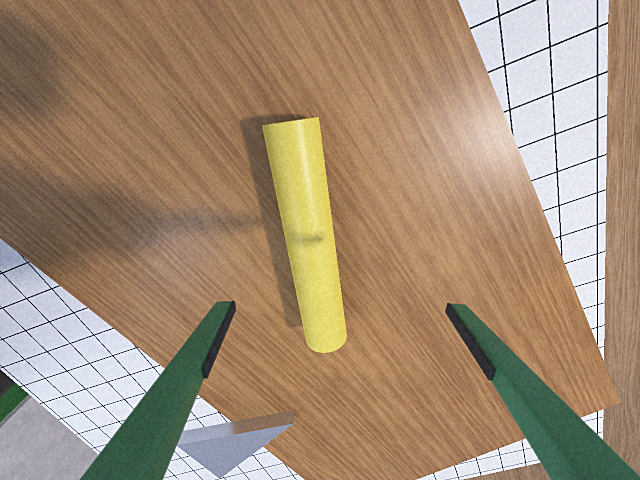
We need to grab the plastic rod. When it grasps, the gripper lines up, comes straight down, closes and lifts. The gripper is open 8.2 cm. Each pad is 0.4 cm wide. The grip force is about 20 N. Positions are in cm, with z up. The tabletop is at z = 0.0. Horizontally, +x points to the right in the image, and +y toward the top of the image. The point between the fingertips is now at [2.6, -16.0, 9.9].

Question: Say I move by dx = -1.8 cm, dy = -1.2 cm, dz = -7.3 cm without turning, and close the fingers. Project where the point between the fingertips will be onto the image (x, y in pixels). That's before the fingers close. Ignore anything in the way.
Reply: [304, 251]

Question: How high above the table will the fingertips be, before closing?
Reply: 2.7 cm

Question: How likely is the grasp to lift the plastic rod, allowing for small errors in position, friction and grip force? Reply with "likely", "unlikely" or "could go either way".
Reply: unlikely
